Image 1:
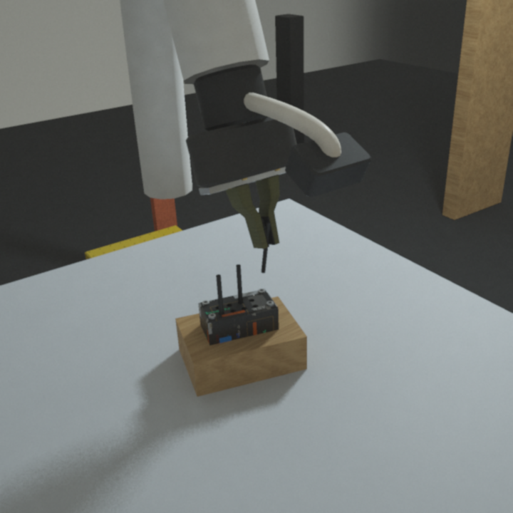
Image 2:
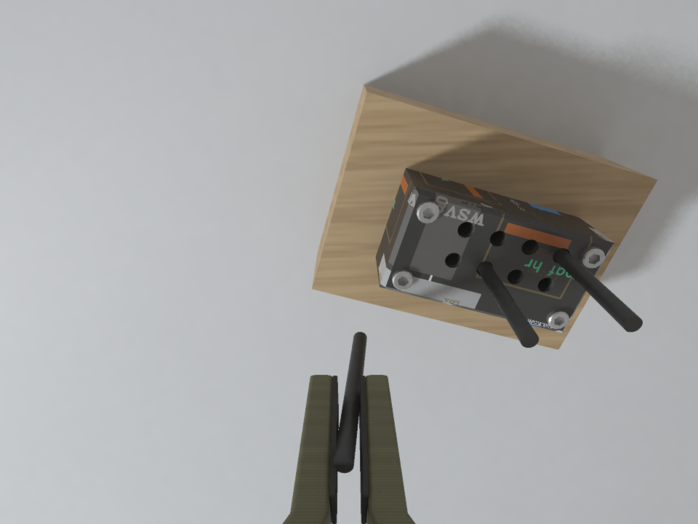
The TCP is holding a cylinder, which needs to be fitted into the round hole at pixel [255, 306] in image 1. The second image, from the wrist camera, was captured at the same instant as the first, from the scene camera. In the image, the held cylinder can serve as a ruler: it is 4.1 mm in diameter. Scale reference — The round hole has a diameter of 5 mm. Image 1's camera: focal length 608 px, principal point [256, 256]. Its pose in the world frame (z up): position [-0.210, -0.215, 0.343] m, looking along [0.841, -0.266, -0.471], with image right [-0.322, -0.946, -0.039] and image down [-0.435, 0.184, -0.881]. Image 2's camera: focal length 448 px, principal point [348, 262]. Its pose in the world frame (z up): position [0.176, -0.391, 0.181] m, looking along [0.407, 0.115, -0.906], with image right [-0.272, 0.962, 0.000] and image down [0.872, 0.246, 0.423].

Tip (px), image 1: [263, 272]
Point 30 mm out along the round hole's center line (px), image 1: [253, 275]
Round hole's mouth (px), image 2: [466, 229]
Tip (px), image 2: [360, 337]
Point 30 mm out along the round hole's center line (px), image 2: [497, 276]
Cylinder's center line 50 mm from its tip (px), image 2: [343, 465]
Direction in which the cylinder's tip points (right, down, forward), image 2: [0.09, -0.34, 0.94]
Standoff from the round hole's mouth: 9.0 mm
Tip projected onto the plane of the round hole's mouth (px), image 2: [359, 321]
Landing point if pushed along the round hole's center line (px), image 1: [263, 280]
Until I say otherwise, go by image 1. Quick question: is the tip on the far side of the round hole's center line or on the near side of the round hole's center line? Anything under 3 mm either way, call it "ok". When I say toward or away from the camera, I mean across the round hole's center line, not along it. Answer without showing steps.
Far side
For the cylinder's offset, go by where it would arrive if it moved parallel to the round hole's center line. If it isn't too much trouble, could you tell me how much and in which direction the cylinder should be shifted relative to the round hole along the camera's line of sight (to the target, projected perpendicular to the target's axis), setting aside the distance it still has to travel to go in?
42.9 mm toward the camera
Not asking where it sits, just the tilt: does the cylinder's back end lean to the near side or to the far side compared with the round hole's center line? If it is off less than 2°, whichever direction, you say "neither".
neither
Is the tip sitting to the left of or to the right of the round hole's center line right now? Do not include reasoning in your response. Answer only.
Right
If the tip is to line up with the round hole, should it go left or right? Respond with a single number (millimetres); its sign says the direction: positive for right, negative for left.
-8.2
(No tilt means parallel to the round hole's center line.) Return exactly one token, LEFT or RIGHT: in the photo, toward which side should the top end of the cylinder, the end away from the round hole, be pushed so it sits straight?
LEFT
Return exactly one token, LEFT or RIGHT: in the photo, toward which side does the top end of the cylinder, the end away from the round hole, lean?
RIGHT
